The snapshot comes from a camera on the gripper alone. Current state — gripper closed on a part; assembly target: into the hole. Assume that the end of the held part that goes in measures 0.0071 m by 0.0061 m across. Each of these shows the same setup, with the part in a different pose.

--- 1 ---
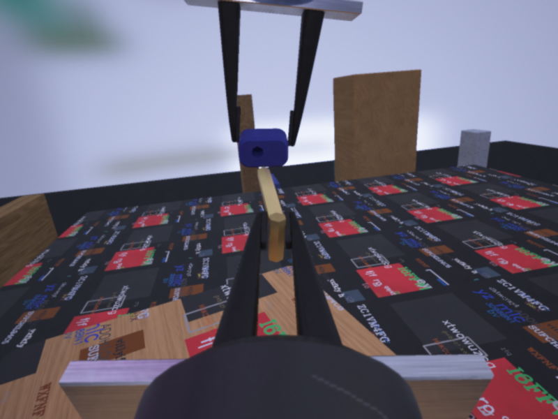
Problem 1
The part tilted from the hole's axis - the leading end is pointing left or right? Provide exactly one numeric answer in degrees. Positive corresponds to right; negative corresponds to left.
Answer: -6

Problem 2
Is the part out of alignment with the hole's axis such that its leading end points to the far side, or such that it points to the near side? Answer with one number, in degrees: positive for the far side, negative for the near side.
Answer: 1

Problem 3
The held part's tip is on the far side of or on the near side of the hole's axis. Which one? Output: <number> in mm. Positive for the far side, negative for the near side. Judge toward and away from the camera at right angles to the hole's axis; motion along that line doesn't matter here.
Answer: 1
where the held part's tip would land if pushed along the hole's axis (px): [262, 154]

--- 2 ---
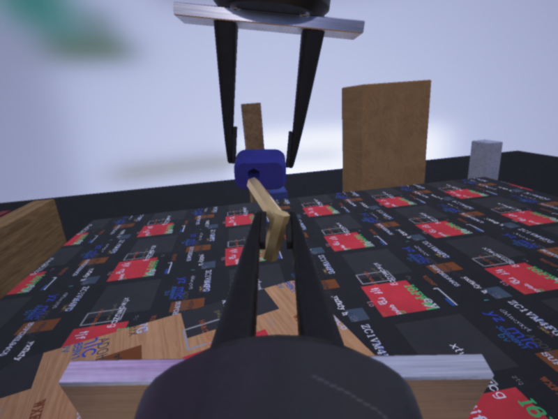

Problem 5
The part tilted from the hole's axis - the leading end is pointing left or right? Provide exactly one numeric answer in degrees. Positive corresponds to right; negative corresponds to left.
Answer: -14

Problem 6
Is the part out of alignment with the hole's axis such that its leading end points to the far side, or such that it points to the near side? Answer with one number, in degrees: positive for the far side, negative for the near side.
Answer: 10

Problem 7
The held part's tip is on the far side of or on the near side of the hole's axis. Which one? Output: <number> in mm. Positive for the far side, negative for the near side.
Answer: 0
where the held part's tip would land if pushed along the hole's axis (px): [253, 174]

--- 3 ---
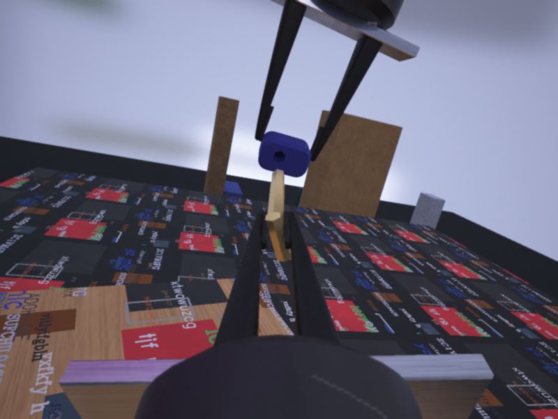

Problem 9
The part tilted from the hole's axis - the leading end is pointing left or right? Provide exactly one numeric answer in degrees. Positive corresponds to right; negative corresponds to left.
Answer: 3

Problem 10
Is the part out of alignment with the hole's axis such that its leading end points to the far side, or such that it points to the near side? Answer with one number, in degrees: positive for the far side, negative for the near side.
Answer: 1

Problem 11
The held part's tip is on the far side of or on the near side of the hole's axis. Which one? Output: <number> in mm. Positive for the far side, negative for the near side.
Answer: 4
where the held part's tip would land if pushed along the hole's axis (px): [277, 163]

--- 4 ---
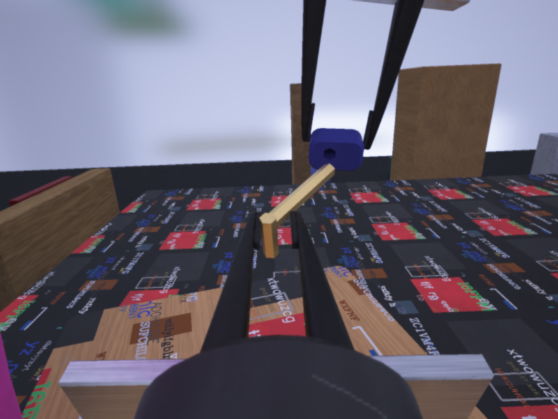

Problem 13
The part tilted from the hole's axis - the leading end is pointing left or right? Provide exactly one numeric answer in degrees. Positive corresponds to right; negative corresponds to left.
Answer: 31

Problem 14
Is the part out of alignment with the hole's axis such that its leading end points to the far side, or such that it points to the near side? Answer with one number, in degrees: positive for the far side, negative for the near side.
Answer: -4

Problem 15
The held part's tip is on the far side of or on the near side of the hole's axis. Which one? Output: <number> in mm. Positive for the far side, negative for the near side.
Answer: 0
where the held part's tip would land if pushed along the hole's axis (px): [329, 154]
